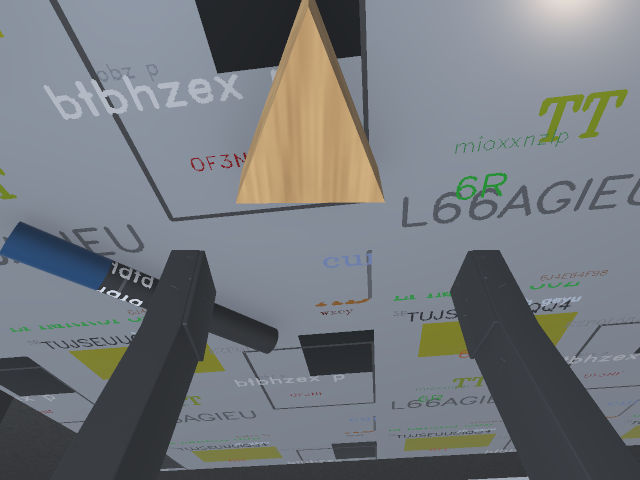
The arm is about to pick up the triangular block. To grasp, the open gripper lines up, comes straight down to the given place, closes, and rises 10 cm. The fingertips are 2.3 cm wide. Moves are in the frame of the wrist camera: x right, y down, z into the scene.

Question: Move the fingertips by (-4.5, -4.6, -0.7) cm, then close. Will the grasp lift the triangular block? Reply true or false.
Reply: false
